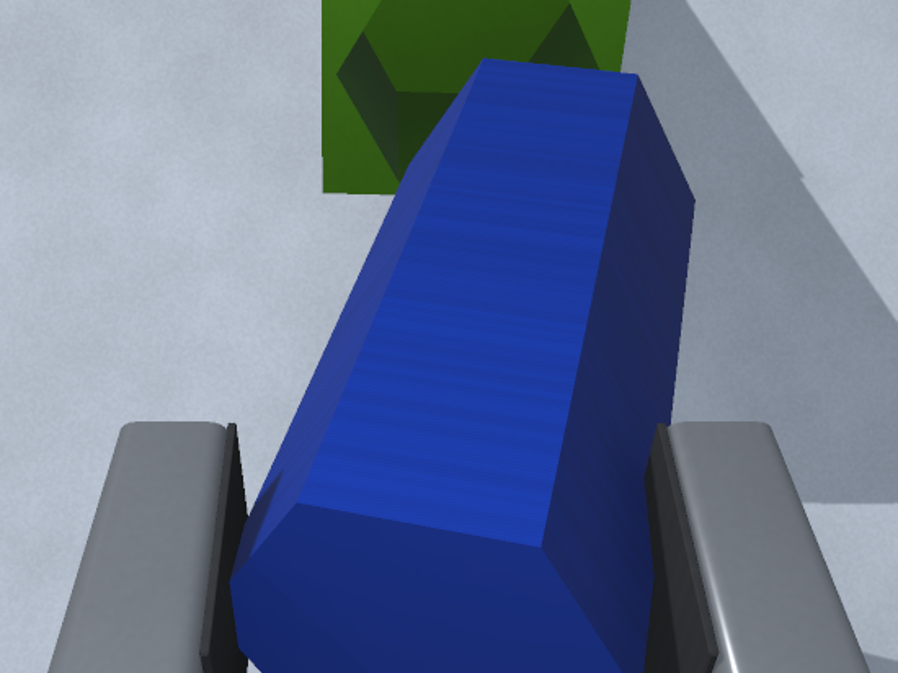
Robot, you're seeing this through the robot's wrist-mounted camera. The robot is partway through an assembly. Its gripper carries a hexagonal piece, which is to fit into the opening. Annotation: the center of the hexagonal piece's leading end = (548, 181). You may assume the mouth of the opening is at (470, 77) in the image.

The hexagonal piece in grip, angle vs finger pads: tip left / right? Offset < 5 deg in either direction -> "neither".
Right
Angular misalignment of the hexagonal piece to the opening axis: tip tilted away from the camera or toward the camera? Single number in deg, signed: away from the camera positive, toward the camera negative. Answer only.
-2
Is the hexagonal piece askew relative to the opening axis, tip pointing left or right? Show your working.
Tip at (548, 181)
50 mm back along its center line: (474, 443)
If it were straight, that would be at (609, 411)
The difference has a component of 139.3 px left
At about 10.31 px/mm, that's 139.3 / 10.31 = 13.5 mm
Its rear end leans asin(13.5 / 50) = 16° that way, so its tip points right
=> Right
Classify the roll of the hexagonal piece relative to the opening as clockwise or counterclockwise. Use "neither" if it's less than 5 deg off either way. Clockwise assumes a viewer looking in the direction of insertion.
neither
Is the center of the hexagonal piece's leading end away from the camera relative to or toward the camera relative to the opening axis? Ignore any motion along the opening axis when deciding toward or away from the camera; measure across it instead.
Away
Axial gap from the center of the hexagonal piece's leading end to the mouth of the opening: 20.4 mm
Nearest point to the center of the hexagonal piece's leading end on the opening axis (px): (480, 136)
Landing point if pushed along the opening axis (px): (532, 119)
